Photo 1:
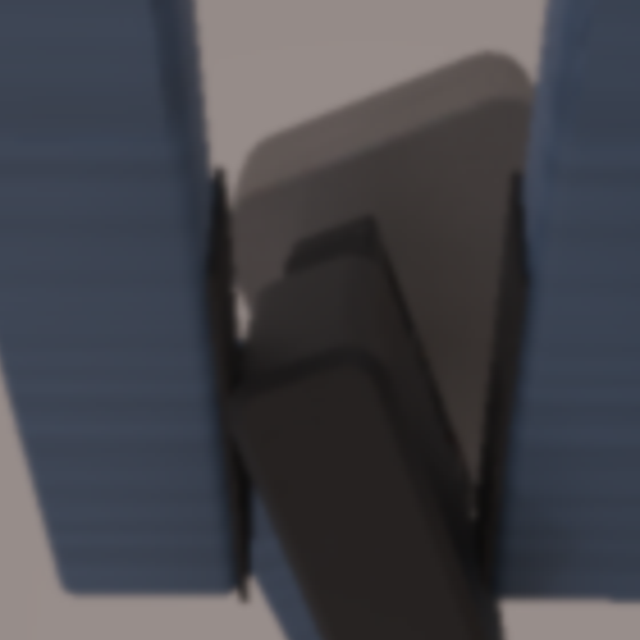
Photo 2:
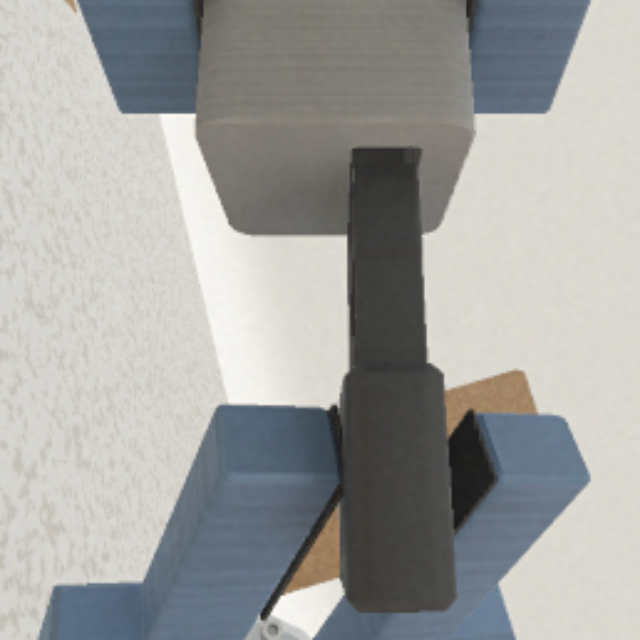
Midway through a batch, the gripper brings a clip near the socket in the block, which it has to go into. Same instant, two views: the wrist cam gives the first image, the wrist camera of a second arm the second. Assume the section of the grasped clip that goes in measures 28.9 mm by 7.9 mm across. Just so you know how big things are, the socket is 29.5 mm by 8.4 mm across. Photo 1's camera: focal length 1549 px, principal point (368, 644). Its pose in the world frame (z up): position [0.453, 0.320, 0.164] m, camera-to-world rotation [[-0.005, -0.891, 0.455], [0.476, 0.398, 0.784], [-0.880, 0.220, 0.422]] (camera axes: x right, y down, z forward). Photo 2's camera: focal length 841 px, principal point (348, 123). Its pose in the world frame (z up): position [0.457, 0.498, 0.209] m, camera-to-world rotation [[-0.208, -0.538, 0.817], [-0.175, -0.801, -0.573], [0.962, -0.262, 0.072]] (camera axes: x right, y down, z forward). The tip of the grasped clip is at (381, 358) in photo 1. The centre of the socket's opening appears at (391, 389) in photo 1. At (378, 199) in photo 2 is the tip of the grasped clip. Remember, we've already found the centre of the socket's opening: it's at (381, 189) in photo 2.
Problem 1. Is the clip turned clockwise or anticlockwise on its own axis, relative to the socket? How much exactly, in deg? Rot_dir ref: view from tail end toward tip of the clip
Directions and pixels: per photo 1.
clockwise, 1°
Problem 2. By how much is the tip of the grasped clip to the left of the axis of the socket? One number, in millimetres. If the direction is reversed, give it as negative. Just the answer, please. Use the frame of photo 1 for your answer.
1
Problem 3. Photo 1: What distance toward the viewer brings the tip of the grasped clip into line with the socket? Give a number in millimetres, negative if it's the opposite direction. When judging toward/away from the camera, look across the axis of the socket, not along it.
-3
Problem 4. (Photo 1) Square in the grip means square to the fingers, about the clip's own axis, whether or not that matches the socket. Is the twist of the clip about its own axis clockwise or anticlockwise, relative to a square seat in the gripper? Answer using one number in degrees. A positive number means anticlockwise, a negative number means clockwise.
21
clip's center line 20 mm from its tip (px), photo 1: (380, 438)
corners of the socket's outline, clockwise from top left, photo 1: (291, 260), (377, 227), (483, 508), (403, 535)
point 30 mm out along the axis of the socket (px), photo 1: (395, 519)
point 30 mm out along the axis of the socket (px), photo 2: (387, 430)
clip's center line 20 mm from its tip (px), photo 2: (383, 349)
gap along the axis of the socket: 0 mm
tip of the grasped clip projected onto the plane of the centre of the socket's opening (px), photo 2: (378, 197)
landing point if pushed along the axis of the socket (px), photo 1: (381, 358)
